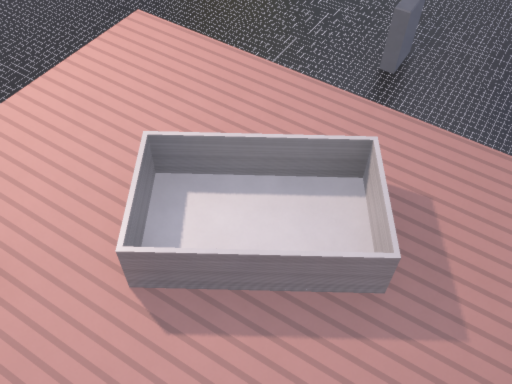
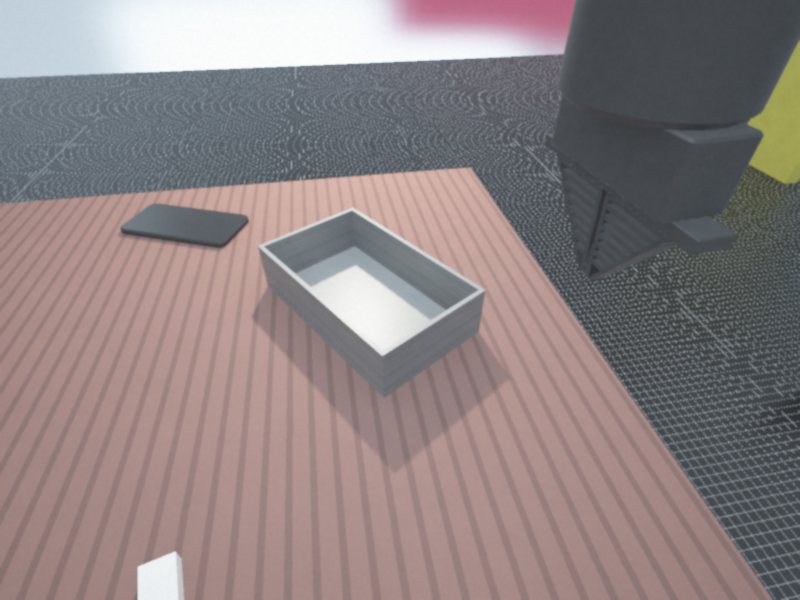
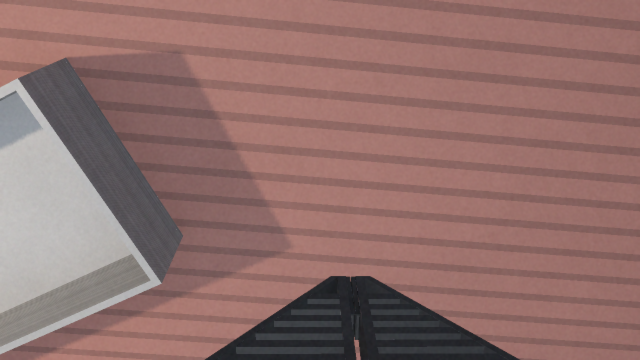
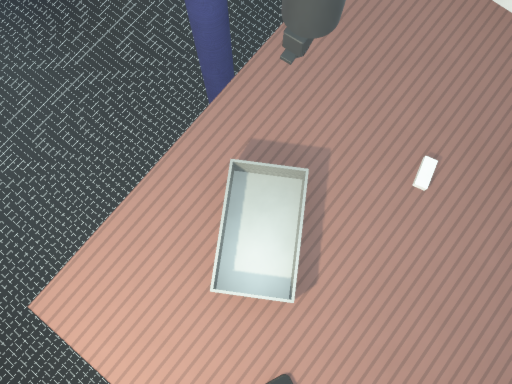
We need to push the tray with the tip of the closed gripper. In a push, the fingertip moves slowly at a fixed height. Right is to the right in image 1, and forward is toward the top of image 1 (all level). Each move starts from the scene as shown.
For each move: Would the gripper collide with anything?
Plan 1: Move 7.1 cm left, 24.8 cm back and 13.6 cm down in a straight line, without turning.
No
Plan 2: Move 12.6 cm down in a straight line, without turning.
No
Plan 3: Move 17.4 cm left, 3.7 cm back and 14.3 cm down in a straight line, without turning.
Yes
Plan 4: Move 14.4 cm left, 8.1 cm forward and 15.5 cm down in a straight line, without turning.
Yes
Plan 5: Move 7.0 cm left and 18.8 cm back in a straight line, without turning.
No
